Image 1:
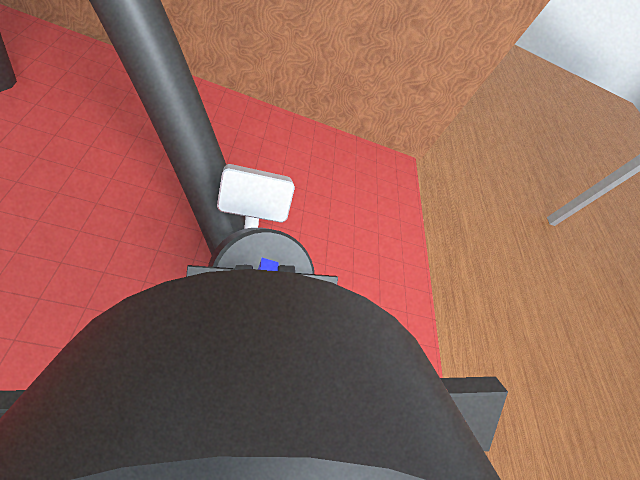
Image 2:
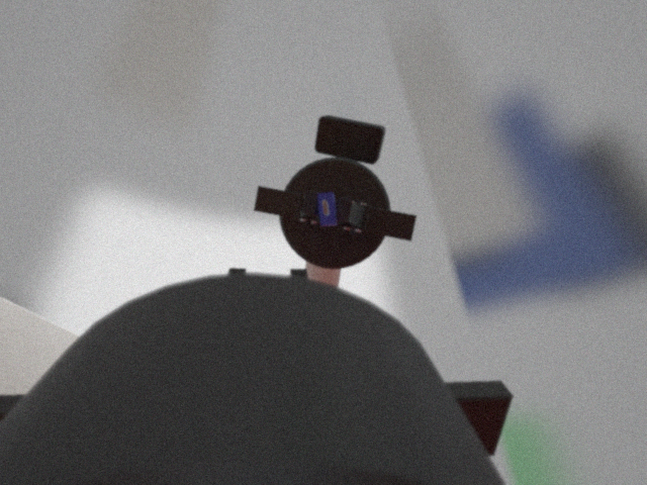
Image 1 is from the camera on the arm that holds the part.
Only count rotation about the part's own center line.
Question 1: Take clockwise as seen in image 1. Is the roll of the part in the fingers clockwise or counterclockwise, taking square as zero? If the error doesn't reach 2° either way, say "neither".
clockwise
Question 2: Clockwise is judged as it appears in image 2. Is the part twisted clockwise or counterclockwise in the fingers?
counterclockwise
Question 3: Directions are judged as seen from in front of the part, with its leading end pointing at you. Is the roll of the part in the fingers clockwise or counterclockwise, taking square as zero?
counterclockwise
